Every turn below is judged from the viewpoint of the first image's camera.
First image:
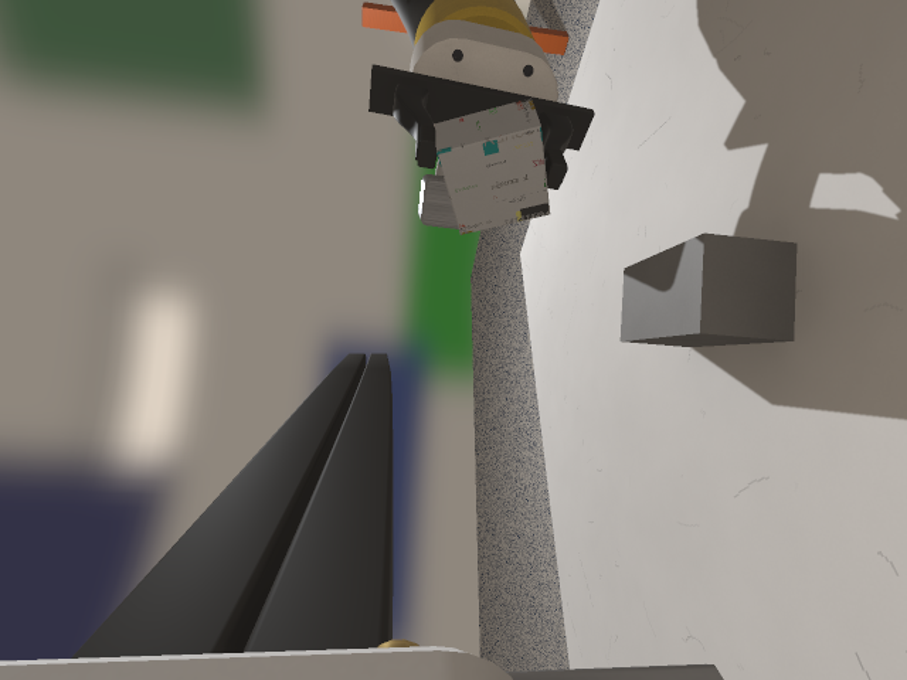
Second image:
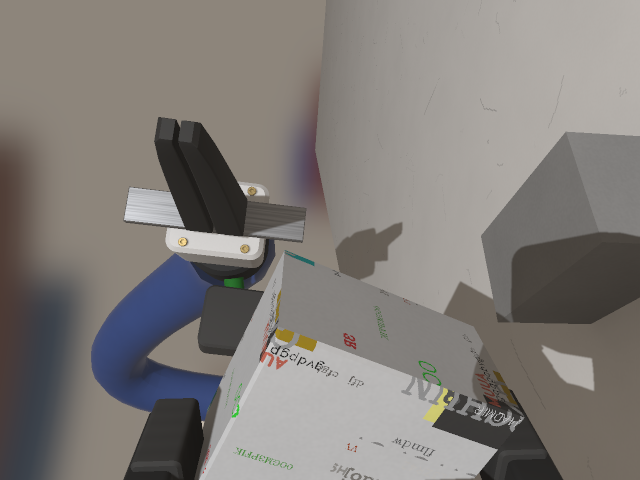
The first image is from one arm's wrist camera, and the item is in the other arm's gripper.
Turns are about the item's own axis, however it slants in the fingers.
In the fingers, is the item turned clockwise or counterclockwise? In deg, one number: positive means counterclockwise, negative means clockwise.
26
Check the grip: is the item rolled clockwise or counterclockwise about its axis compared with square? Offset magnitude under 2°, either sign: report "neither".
Counterclockwise
